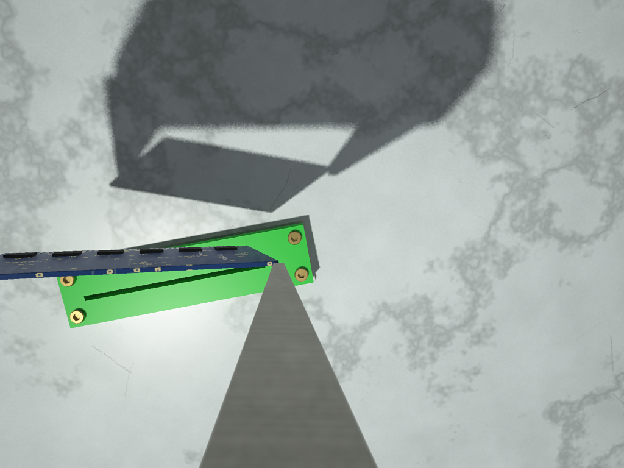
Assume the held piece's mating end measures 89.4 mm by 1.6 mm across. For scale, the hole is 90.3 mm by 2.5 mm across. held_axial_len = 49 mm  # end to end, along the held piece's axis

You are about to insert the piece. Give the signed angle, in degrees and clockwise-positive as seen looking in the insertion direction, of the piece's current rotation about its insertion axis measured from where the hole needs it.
+11°

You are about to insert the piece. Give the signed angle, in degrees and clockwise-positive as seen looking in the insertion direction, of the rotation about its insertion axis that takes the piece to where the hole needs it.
-11°

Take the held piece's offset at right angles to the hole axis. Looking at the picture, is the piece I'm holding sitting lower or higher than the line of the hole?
higher

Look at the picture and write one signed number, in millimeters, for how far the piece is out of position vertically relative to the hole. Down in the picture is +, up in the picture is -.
-21.6 mm

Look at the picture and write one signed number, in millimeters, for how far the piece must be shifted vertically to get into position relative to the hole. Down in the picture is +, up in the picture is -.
+21.6 mm

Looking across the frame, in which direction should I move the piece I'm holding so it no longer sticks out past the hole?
To the right.

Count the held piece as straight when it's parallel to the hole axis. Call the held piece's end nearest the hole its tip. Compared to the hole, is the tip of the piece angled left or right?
Left.

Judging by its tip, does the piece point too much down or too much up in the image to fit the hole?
down

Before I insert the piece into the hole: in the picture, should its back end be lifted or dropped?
Dropped
